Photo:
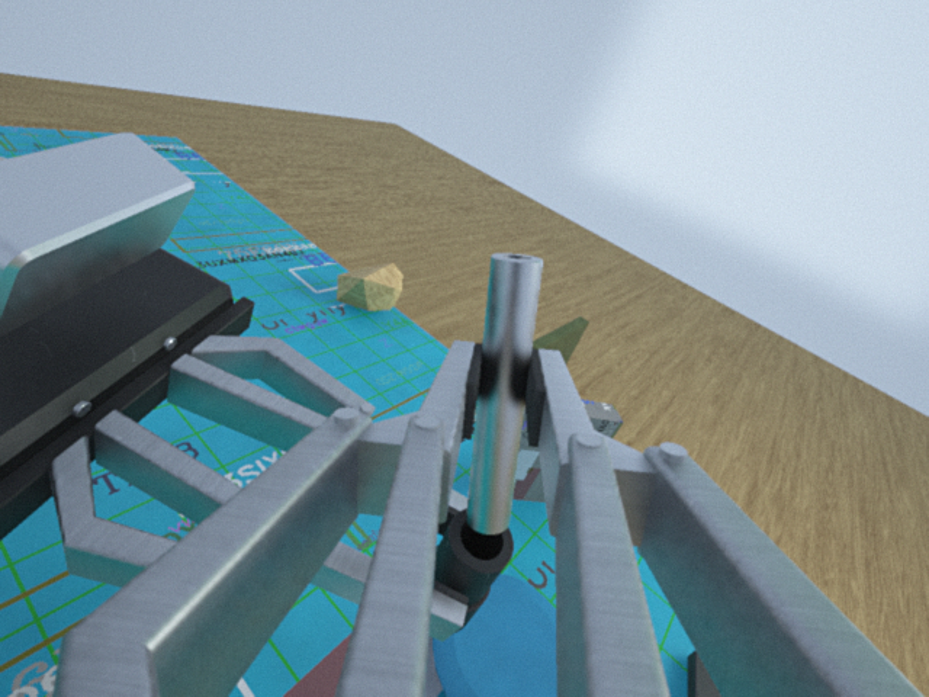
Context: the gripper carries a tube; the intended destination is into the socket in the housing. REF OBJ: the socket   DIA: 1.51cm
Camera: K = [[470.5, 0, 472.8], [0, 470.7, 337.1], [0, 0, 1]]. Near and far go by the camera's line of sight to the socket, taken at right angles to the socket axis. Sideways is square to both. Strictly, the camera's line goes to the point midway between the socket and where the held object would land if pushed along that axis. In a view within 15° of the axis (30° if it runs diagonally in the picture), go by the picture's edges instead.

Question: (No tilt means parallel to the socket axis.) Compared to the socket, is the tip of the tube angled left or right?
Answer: Right.

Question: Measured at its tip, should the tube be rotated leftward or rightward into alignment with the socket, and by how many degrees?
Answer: Leftward, 21°

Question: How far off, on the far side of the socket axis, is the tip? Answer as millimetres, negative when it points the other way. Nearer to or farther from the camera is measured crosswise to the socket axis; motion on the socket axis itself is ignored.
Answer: 4.1

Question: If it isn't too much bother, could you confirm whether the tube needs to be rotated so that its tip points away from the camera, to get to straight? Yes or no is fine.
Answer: Yes

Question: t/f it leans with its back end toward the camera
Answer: false

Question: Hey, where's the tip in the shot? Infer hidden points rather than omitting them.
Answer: (487, 518)

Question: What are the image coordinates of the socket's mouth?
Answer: (482, 537)

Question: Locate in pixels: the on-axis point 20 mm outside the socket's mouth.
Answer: (503, 504)

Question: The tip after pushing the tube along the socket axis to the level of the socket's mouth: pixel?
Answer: (483, 525)
